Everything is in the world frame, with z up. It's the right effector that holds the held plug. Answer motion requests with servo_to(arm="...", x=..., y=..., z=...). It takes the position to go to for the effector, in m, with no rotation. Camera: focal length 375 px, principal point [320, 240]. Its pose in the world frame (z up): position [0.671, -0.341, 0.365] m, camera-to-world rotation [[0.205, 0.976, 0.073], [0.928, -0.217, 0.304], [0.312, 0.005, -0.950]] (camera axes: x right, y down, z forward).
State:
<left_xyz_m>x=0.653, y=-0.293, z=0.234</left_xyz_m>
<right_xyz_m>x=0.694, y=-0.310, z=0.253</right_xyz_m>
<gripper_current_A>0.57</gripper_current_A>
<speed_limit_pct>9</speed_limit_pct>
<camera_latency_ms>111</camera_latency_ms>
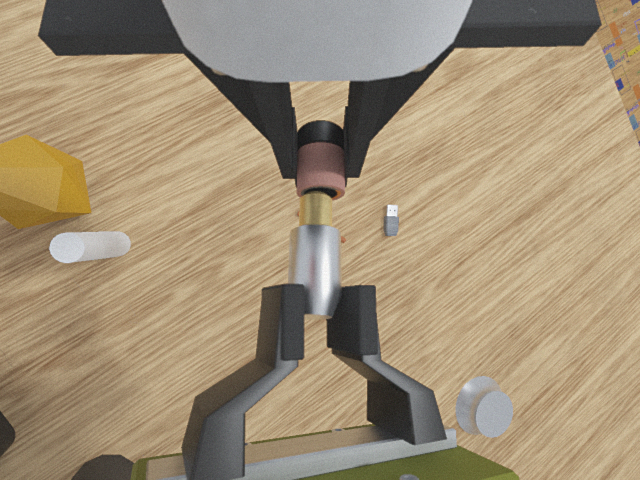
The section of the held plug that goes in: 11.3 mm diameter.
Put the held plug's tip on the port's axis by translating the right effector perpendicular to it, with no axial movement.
servo_to(arm="right", x=0.694, y=-0.309, z=0.254)
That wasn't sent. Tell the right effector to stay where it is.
servo_to(arm="right", x=0.694, y=-0.310, z=0.253)
